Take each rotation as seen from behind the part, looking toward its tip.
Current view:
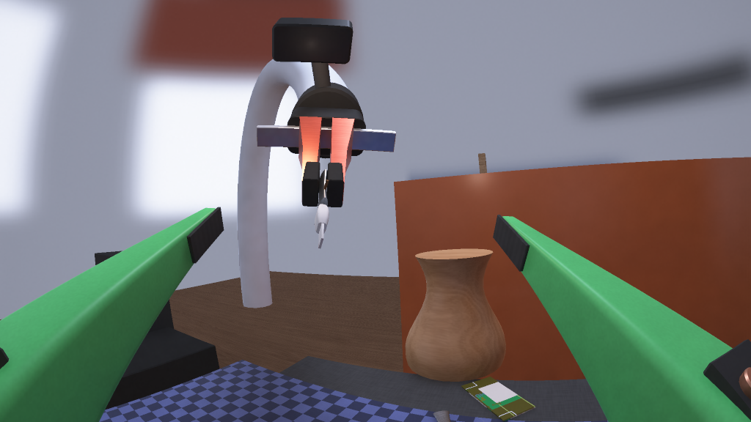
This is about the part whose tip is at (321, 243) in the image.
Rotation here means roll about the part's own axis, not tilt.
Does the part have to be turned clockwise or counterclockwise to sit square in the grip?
Clockwise
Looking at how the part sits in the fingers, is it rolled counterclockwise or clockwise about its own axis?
Counterclockwise
